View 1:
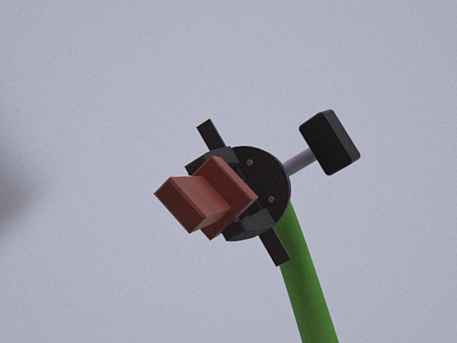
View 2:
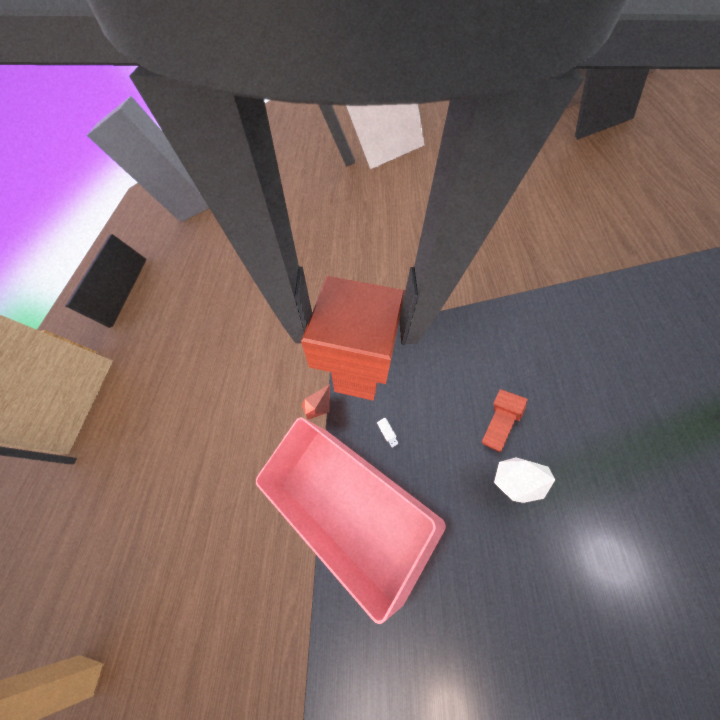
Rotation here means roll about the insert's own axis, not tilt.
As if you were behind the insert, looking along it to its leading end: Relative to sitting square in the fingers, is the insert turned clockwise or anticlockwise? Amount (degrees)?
13 degrees clockwise
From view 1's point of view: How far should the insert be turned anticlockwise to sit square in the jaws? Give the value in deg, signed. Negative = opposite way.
-13
